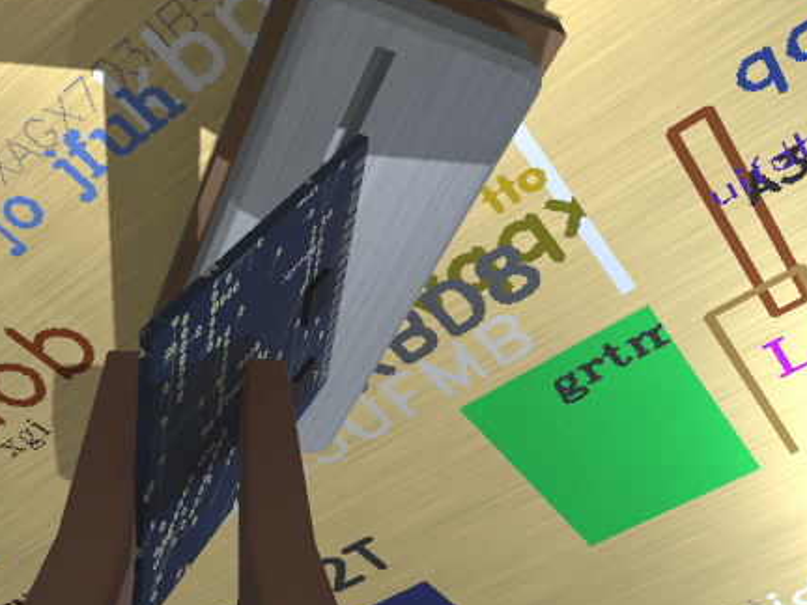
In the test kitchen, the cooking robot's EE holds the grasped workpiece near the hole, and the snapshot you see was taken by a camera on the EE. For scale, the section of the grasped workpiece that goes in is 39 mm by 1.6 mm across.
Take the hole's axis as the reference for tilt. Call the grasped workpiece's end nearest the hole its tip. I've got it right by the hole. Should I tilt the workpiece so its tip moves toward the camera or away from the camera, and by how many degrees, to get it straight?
Tip toward the camera, 13°

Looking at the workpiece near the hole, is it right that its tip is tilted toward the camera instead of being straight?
No

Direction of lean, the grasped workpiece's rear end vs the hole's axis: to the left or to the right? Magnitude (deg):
left, 24°

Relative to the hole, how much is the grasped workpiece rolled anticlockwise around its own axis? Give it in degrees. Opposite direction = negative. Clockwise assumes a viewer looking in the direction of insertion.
+16

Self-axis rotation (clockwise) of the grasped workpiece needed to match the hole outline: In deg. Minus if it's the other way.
+16
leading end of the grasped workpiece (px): (341, 267)
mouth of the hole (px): (331, 165)
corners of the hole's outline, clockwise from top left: (376, 45), (396, 52), (293, 267), (275, 261)
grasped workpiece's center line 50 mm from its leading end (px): (161, 474)
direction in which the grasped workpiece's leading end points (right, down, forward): [0.38, -0.52, 0.77]
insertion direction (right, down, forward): [-0.05, -0.68, 0.73]

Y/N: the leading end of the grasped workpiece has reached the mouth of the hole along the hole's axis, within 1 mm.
no
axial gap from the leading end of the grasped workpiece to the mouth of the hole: 26.3 mm
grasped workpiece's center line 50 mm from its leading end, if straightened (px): (375, 555)
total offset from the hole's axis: 0.7 mm
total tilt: 27°
